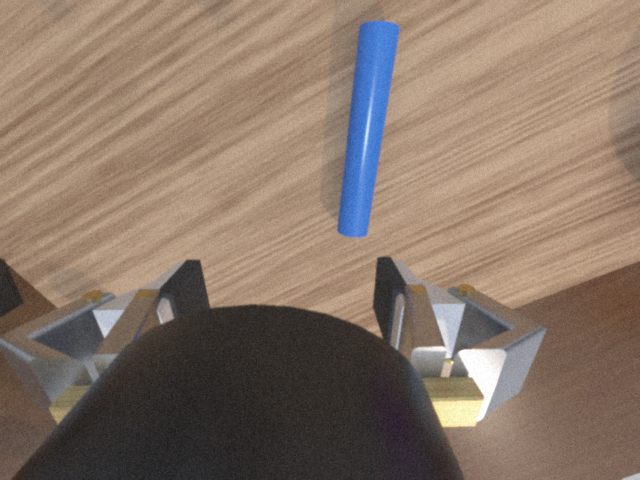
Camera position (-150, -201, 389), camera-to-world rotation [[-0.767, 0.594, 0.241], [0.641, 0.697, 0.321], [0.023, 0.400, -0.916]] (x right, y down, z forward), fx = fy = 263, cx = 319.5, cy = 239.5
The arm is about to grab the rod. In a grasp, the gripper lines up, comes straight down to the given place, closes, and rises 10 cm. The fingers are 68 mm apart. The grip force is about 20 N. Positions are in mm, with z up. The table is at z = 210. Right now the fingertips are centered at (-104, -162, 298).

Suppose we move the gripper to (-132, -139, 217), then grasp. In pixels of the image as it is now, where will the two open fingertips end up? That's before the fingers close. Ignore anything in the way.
(302, 218) and (401, 217)

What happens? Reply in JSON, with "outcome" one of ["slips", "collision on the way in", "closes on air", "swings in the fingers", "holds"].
{"outcome": "holds"}
